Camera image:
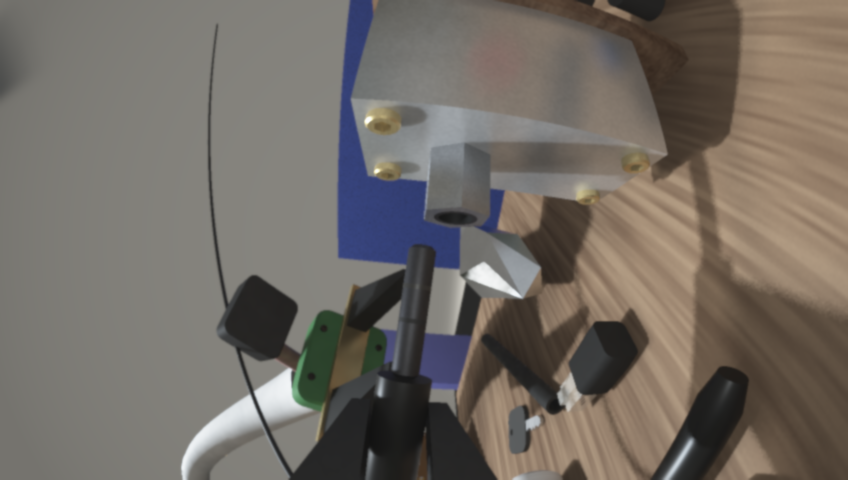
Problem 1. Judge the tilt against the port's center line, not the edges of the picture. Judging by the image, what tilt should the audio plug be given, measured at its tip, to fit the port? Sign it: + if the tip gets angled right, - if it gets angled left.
-3.2°
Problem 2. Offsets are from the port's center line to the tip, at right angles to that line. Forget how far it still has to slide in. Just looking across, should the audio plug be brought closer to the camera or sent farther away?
closer
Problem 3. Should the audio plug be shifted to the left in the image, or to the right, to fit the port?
It should be shifted to the right.
